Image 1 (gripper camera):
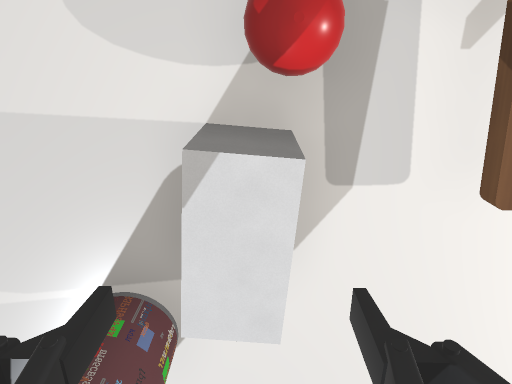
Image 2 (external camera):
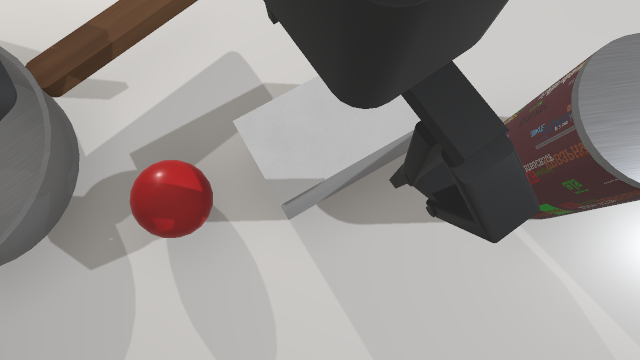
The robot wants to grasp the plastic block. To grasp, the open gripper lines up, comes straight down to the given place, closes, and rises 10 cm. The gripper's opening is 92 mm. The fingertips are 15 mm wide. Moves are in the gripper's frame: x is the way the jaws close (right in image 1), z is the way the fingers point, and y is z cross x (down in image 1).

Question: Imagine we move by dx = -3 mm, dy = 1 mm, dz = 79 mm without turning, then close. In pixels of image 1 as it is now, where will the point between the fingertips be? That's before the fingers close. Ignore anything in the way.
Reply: [237, 218]

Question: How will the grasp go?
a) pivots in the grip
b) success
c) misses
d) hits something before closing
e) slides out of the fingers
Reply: b

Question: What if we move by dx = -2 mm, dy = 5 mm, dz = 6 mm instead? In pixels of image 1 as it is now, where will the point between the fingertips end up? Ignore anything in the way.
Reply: [229, 303]

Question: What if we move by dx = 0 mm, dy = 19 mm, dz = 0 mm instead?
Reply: [233, 342]

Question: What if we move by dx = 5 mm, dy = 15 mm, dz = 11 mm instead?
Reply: [245, 316]

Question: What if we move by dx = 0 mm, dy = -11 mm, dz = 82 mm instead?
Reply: [242, 199]

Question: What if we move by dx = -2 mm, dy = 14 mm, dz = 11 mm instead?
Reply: [230, 313]

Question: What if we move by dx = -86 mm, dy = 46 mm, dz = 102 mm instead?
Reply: [124, 261]

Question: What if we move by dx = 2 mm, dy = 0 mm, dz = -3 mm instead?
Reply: [237, 307]
